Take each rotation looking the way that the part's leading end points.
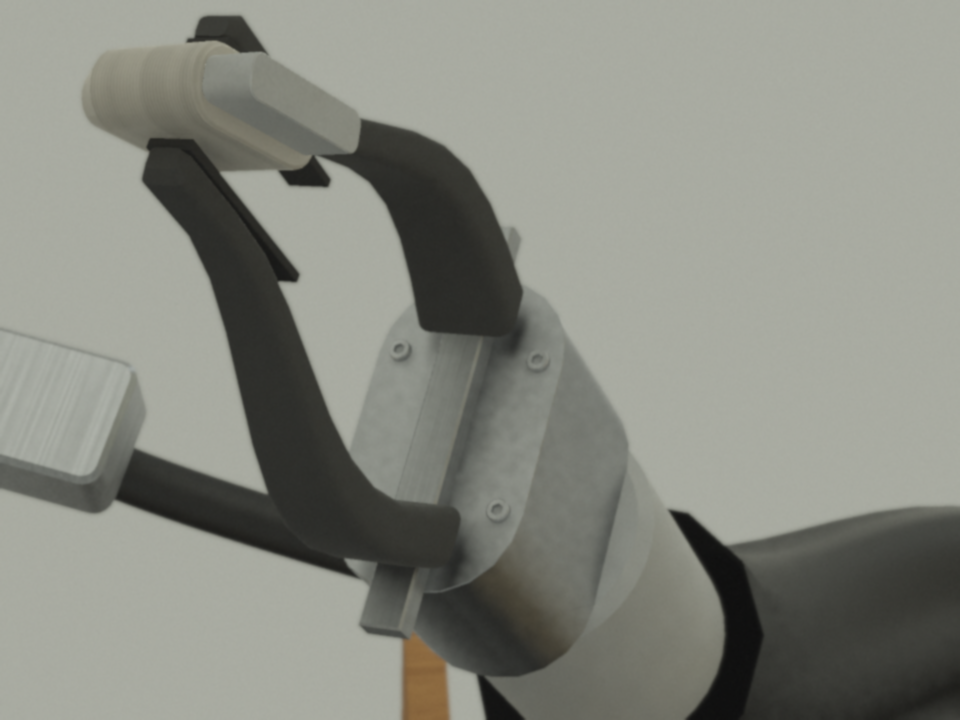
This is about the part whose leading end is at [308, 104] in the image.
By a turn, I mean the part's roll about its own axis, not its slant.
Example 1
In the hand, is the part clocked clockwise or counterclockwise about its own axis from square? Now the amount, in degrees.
clockwise, 15 deg

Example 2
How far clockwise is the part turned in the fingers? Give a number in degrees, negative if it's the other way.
15
